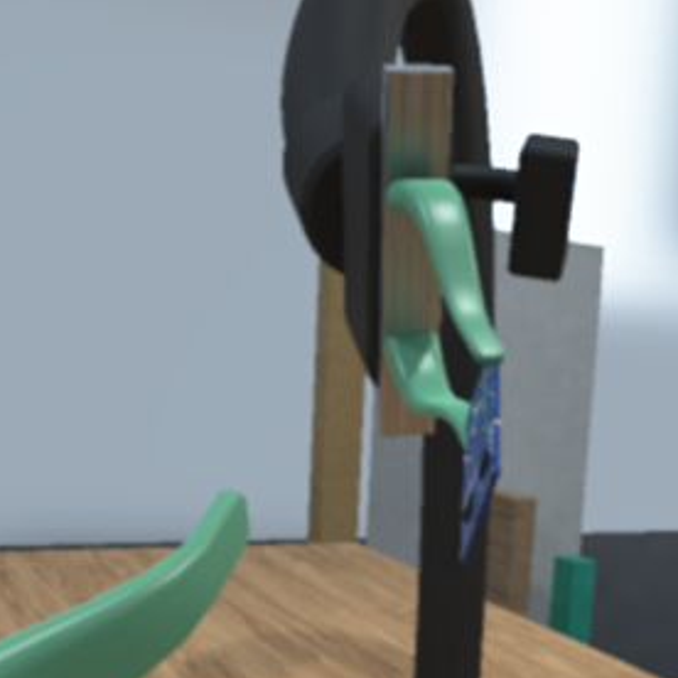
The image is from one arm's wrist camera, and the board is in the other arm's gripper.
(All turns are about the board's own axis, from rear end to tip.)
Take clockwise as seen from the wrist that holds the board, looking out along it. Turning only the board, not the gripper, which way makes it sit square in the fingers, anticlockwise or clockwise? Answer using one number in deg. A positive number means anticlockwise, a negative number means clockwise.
-12
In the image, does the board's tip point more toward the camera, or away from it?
Toward
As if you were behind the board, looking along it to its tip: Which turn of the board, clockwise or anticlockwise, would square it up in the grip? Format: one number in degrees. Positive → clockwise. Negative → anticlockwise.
12
